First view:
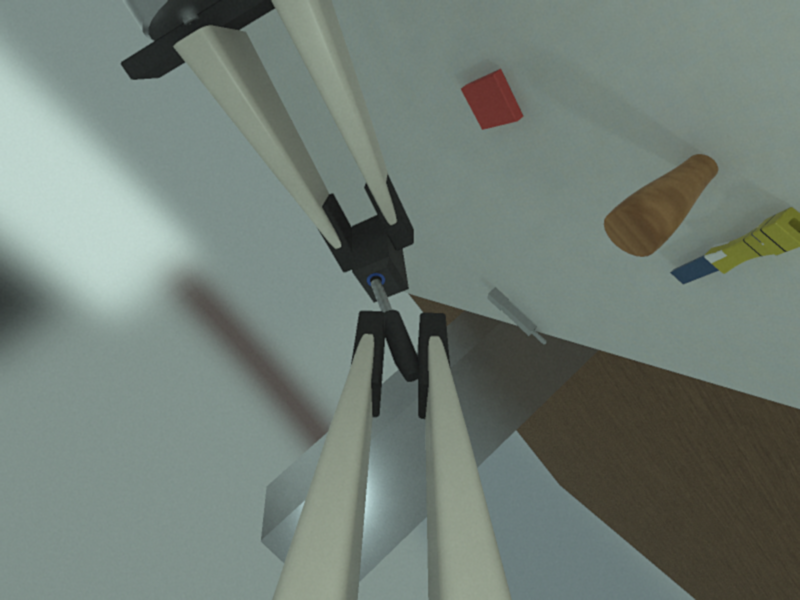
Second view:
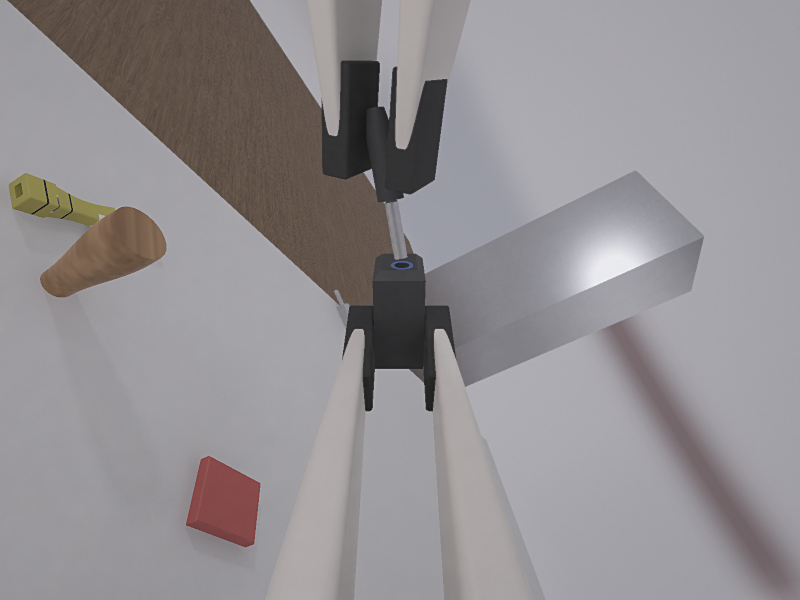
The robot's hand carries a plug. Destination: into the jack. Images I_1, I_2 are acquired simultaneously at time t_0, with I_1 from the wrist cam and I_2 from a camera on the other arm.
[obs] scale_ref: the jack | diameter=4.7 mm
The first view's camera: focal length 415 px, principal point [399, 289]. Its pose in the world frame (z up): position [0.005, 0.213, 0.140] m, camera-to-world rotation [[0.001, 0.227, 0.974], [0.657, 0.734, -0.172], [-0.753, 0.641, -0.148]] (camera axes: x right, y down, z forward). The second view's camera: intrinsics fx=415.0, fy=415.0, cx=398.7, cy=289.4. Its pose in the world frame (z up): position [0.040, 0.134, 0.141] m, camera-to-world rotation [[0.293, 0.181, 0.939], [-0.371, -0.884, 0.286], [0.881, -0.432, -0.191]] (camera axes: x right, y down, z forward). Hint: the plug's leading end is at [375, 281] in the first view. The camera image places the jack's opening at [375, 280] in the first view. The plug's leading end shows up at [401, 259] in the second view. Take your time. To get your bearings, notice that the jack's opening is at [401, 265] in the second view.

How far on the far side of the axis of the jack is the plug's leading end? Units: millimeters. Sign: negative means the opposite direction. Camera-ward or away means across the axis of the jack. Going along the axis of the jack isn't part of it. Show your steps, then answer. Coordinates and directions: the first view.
The first view: tip at [375, 281], jack at [375, 280]
The second view: tip at [401, 259], jack at [401, 265]
Let g be the gap along the axis, d the offset away from the first view's camera, and s the offset to the right in the first view
s ≈ -0.2 mm
In the first view it looks 0.7 mm out along the axis: 0.65 g + 0.76 d = 0.7
In the second view it looks 1.7 mm out along the axis: 0.92 g + 0.35 d + 0.15 s = 1.7
Solving: g = 2.3 mm, d = -1.0 mm
So: -1.0

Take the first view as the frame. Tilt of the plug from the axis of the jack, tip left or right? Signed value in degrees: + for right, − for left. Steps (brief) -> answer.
Tip at [375, 281]
30 mm back along its center line: [400, 344]
If it were straight, that would be at [379, 341]
The difference has a component of 20.7 px right
At about 3.04 px/mm, that's 20.7 / 3.04 = 6.8 mm
Its rear end leans asin(6.8 / 30) = 13° that way, so its tip points left
So: -13

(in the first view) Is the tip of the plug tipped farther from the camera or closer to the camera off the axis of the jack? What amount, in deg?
6° closer
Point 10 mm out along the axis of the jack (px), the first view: [377, 297]
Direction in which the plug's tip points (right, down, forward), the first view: [-0.31, -0.70, 0.64]
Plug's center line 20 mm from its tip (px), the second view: [389, 193]
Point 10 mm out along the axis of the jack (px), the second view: [401, 234]
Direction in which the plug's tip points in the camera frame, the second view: [0.17, 0.95, 0.26]
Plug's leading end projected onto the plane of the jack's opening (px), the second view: [401, 266]
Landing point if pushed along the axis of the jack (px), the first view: [375, 278]
